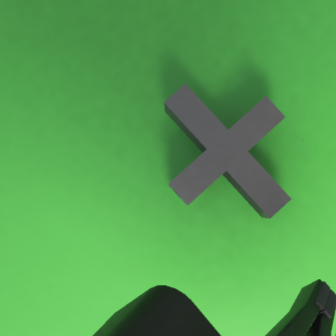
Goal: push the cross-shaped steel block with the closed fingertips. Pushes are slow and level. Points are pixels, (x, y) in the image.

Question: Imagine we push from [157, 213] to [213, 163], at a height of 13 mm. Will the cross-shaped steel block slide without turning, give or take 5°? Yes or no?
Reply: Yes
